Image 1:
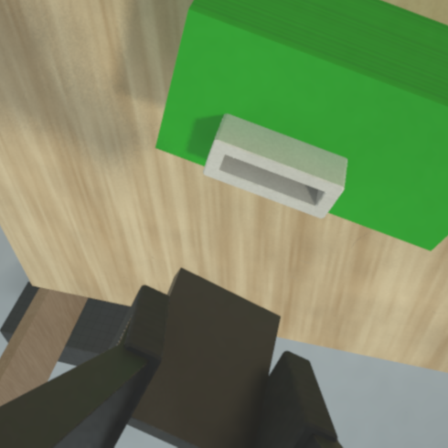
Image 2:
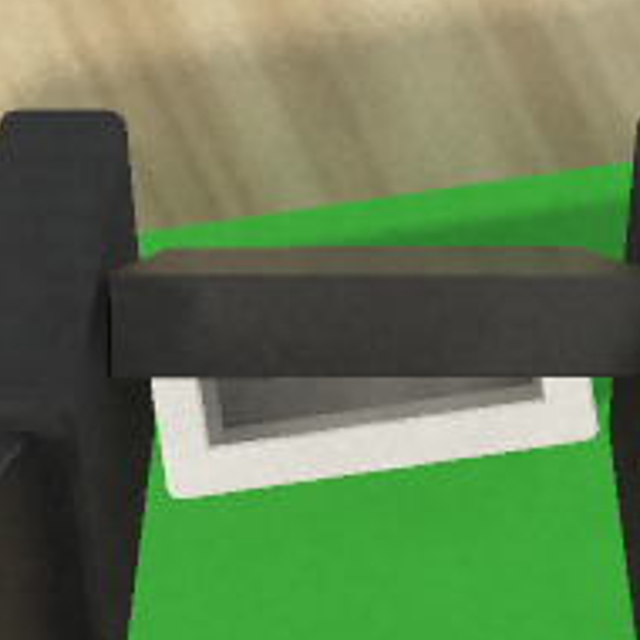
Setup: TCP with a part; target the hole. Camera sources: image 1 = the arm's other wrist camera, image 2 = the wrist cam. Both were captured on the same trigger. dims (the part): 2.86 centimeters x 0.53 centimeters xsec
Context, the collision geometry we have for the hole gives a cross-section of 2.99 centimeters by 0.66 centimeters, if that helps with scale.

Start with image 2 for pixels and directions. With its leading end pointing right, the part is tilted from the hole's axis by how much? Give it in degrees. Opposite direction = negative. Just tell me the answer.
-1.5
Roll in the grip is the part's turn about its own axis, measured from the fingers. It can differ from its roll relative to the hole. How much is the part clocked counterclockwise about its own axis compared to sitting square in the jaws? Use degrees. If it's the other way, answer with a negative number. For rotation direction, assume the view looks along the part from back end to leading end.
0.0
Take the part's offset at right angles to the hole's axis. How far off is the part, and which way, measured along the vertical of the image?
10 mm toward the top
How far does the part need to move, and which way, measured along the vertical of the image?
10 mm toward the bottom
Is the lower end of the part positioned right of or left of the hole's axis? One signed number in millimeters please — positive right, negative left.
0
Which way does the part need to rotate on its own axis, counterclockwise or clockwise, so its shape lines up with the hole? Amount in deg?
counterclockwise, 8.3 degrees
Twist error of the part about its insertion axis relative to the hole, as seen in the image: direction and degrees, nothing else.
clockwise 8.3°
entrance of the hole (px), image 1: (270, 181)
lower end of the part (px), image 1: (227, 295)
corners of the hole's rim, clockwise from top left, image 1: (224, 155), (324, 192), (315, 206), (218, 170)
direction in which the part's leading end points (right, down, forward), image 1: [0.28, -0.69, 0.67]
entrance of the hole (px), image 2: (371, 386)
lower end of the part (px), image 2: (373, 284)
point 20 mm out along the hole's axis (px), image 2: (369, 407)
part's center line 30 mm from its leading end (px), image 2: (382, 315)
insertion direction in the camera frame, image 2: [0.00, -0.06, 1.00]
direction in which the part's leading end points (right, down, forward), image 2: [-0.02, -0.08, 1.00]
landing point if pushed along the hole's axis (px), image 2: (377, 271)
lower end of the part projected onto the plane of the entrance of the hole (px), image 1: (253, 200)
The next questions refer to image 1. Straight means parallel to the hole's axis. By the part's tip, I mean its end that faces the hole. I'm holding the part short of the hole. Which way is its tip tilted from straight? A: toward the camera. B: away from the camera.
B
